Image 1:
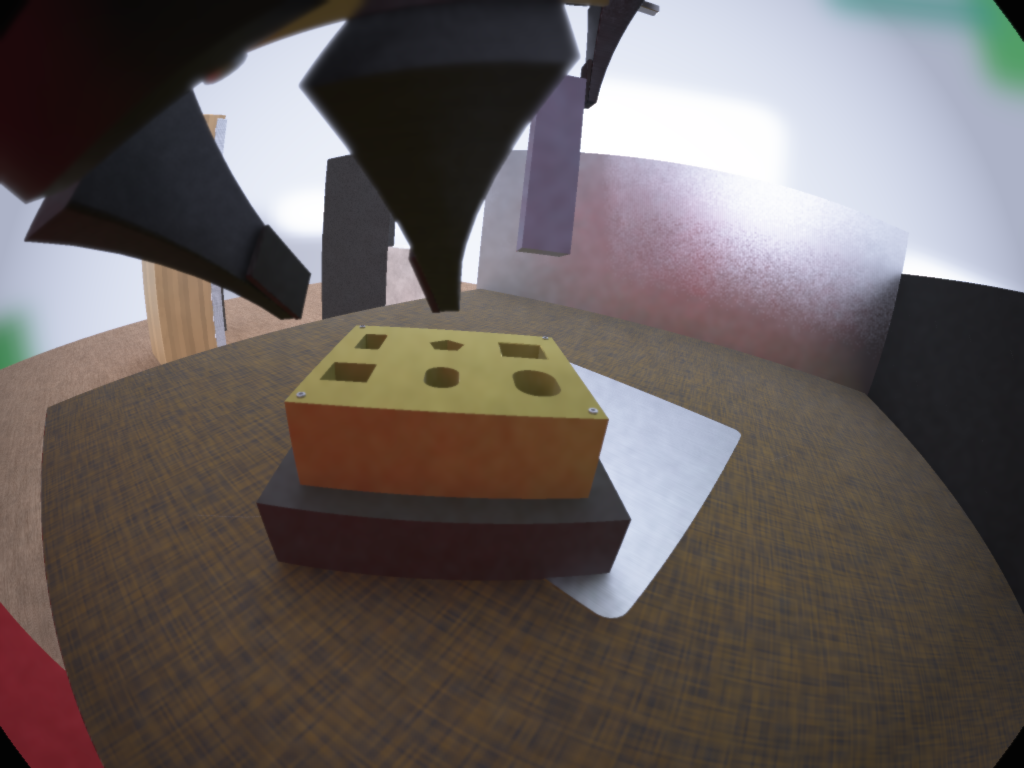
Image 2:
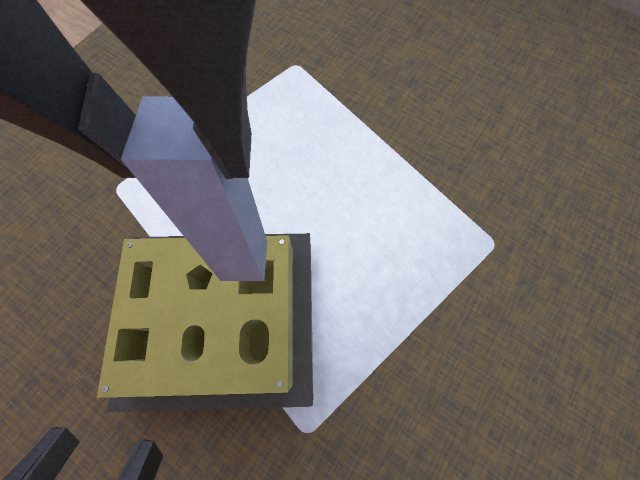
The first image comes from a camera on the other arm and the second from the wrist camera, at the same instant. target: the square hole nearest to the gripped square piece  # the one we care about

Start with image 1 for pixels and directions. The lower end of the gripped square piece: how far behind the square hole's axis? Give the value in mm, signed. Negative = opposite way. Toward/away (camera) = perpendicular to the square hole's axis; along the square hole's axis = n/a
-1
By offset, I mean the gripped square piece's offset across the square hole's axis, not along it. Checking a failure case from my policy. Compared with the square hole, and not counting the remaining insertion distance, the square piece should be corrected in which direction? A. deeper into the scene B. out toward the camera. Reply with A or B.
A
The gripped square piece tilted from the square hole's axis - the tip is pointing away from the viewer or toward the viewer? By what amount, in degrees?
8° toward
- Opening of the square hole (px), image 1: (522, 350)
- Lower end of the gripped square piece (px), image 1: (541, 252)
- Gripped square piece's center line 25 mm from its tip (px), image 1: (546, 208)
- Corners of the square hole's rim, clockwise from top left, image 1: (498, 342), (539, 345), (548, 359), (502, 356)
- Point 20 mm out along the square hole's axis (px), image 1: (526, 317)
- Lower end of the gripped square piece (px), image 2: (244, 260)
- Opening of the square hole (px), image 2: (256, 276)
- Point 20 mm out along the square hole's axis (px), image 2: (251, 271)
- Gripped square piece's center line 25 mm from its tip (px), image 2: (235, 242)
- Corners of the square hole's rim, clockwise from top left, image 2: (240, 260), (273, 260), (272, 293), (238, 293)
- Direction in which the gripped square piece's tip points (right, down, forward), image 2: [-0.01, 0.44, 0.90]
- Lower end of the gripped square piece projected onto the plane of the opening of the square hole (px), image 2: (261, 279)
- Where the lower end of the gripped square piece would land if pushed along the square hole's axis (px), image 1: (529, 351)
